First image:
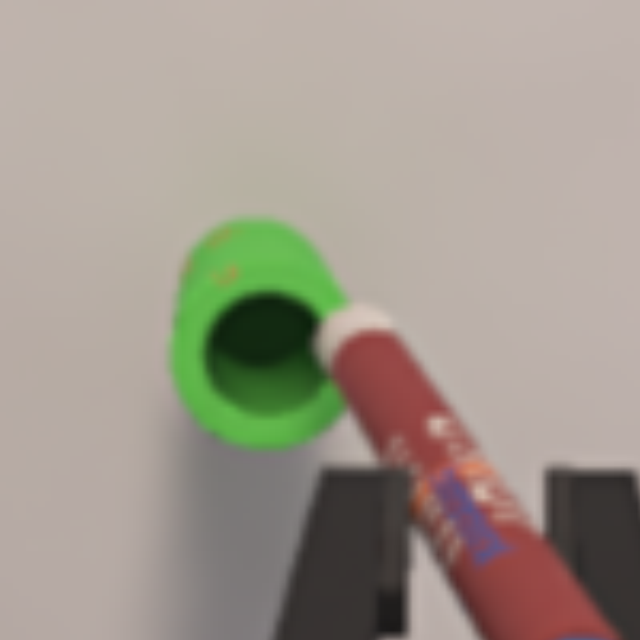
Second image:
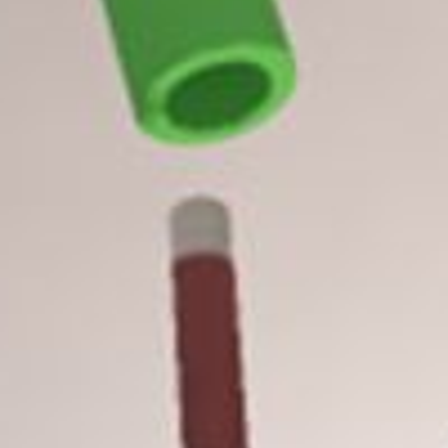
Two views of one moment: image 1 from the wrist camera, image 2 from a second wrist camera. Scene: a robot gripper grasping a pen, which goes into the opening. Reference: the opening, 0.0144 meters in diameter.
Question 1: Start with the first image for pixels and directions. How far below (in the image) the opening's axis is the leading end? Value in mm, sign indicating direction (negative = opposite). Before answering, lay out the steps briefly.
Leading end at (354, 340), opening at (268, 356)
Gap along the axis ≈ 10.5 mm
Pushed straight in, it lands at (347, 327)
Its miss has a component of 27.1 px up in the image
Scale that way ≈ 8.82 px/mm
Offset = 27.1 / 8.82 = 3.1 mm
So: -3.1
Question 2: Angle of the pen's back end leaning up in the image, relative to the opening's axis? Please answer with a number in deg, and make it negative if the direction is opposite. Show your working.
Leading end at (354, 340)
50 mm back along its center line: (470, 522)
If it were straight, that would be at (400, 424)
The difference has a component of 102.9 px down in the image
At about 11.89 px/mm, that's 102.9 / 11.89 = 8.7 mm
Its back end leans asin(8.7 / 50) = 10° that way, so its leading end points up in the image
So: -10
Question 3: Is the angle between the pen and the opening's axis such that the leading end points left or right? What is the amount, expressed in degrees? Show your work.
Leading end at (354, 340)
50 mm back along its center line: (470, 522)
If it were straight, that would be at (400, 424)
The difference has a component of 71.6 px right
At about 12.19 px/mm, that's 71.6 / 12.19 = 5.9 mm
Its back end leans asin(5.9 / 50) = 7° that way, so its leading end points left
So: left, 7°
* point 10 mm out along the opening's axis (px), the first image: (271, 369)
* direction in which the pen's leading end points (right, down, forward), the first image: [-0.25, -0.33, 0.91]
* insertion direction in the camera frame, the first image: [-0.14, -0.17, 0.98]
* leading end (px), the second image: (199, 209)
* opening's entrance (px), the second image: (217, 98)
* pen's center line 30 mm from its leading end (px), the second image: (213, 419)
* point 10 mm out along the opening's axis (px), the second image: (237, 165)
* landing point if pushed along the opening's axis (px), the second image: (179, 140)
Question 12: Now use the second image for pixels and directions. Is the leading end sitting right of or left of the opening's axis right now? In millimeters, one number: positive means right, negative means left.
-6.3
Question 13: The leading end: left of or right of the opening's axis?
left
